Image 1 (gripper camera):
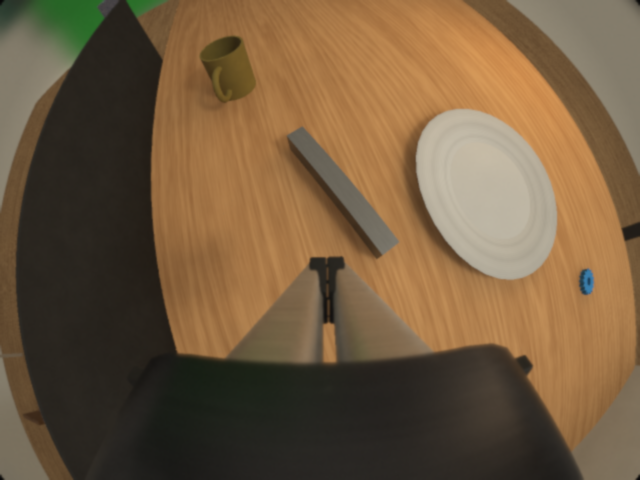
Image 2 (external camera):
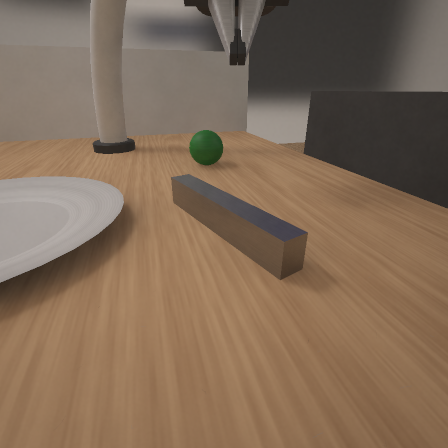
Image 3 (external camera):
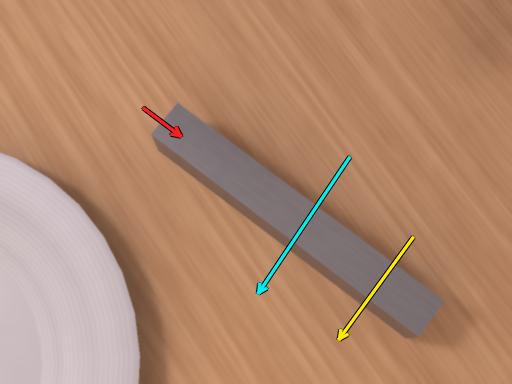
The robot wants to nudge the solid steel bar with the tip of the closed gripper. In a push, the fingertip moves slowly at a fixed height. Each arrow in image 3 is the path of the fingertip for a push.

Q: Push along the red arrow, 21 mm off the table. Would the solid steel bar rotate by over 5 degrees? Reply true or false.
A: false
